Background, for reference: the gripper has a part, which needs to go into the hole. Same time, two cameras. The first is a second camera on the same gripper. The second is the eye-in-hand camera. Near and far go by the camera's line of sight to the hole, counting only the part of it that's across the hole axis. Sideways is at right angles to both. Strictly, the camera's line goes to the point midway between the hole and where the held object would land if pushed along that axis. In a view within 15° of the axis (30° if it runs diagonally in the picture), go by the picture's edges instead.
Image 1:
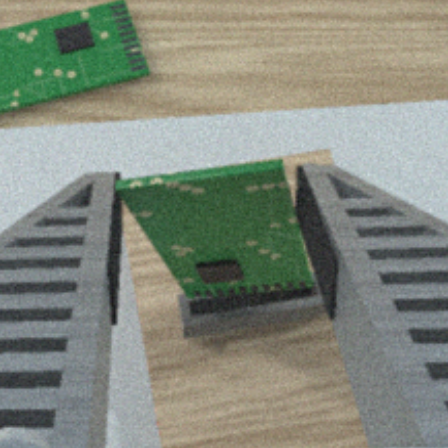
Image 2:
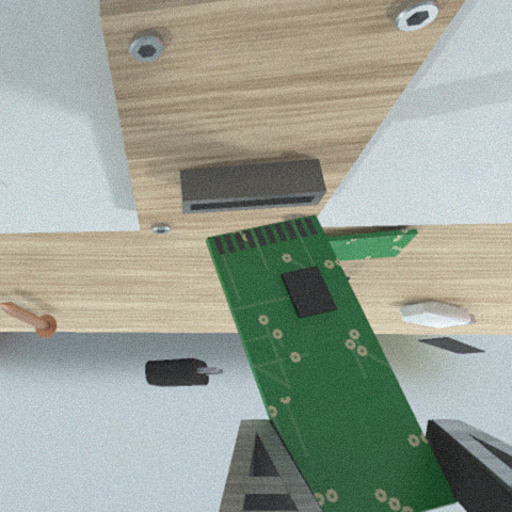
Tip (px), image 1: [249, 288]
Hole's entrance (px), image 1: [253, 298]
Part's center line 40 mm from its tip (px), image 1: [208, 198]
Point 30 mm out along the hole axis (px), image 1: [268, 228]
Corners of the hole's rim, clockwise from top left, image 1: [187, 301], [314, 280], [319, 295], [191, 316]
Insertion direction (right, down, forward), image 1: [0.06, 0.46, 0.88]
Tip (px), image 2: [260, 227]
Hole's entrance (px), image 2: [250, 203]
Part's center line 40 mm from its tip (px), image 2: [359, 460]
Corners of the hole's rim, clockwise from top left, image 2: [190, 204], [315, 195], [311, 202], [190, 210]
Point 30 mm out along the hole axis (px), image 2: [276, 363]
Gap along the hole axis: 5.1 mm
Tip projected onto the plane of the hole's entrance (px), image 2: [256, 202]
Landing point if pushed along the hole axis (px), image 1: [247, 299]

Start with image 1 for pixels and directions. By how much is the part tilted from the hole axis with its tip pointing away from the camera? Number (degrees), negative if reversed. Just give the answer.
6

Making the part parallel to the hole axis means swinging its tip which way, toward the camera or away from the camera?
Toward

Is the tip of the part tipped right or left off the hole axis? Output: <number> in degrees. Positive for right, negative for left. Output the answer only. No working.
11

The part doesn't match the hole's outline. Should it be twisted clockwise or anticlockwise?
anticlockwise

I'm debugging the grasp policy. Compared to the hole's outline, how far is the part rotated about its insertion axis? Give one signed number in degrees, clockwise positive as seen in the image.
8°

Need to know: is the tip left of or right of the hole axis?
Left

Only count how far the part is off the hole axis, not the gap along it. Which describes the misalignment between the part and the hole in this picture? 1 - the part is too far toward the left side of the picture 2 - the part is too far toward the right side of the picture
1

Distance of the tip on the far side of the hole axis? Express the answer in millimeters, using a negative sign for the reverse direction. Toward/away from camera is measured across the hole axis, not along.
-0.4
